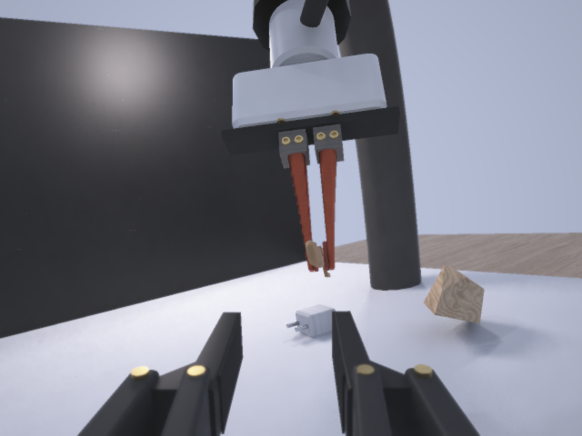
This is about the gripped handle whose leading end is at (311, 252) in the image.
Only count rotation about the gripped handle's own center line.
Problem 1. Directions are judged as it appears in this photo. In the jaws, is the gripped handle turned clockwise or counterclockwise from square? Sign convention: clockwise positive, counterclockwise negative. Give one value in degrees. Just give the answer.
-7.7
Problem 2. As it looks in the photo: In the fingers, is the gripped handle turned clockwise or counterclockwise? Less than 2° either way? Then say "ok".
counterclockwise
